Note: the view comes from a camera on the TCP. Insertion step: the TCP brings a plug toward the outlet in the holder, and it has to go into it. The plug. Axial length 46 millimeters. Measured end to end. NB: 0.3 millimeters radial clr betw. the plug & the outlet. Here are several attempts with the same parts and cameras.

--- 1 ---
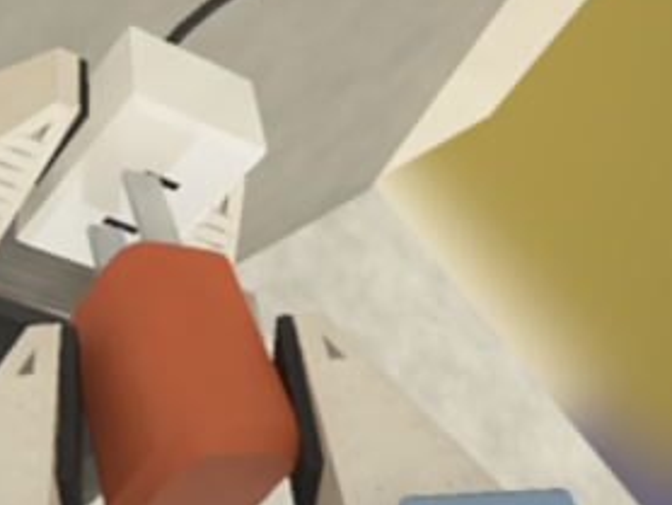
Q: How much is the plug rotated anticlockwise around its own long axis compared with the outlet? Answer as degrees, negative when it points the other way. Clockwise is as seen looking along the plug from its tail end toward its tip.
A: 4

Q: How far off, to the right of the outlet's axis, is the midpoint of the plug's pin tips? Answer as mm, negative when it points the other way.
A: -3

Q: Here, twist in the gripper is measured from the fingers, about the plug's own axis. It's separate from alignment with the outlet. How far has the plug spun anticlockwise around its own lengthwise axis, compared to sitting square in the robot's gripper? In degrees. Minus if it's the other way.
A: -30

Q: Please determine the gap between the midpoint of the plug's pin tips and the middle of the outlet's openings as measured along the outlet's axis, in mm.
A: 2 mm

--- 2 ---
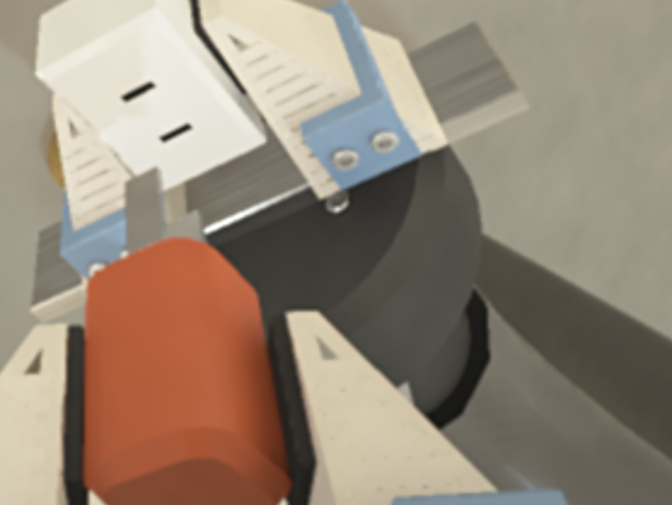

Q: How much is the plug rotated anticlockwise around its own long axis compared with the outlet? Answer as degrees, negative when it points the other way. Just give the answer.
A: 0

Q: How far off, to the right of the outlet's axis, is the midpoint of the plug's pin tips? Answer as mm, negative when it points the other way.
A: 0

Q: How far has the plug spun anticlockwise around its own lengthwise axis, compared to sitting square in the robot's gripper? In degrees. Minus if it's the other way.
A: 32

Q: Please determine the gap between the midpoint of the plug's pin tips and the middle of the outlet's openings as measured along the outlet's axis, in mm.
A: 20 mm

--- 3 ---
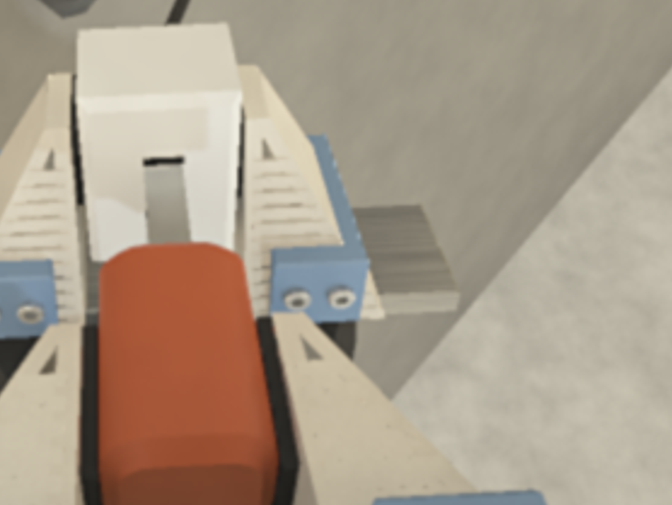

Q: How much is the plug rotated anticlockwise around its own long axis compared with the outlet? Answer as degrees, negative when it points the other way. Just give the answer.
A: 0

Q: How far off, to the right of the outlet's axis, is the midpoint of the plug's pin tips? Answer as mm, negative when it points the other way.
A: 0

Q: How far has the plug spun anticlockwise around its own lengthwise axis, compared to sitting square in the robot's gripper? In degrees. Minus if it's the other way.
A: 0

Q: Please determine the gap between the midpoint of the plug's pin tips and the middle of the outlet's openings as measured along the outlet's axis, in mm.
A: 2 mm

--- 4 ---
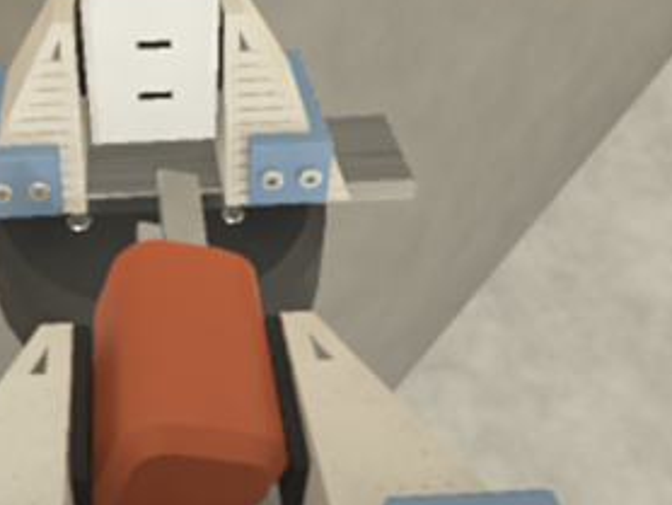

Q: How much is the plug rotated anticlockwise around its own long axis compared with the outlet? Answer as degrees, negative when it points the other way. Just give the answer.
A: -17

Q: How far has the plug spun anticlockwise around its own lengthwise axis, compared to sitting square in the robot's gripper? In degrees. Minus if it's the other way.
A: -17

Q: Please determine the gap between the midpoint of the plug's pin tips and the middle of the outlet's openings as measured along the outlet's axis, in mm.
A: 30 mm

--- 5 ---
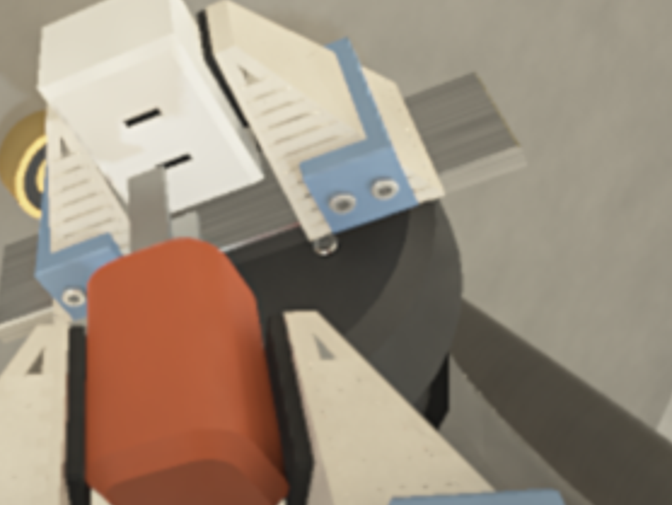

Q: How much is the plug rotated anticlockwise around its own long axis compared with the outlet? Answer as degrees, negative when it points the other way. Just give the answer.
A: 0

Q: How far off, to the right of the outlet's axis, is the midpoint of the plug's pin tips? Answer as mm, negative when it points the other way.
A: 0

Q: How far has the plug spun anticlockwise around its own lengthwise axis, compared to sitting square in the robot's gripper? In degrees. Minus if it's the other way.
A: 25

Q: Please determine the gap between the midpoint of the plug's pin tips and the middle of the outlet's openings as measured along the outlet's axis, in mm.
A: 12 mm

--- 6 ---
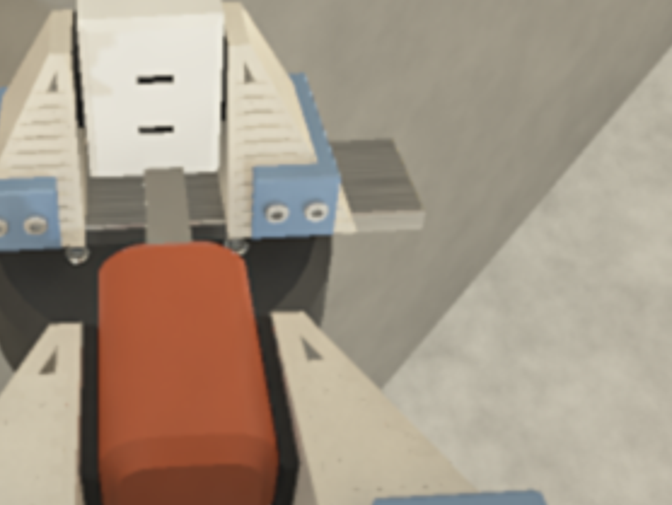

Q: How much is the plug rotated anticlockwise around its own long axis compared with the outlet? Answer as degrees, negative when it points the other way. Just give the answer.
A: 0

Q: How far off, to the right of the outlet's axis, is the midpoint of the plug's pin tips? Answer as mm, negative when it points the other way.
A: 0

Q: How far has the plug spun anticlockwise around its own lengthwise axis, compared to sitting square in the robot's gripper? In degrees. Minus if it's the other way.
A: 0

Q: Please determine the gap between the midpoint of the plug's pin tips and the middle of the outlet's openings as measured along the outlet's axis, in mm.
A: 21 mm
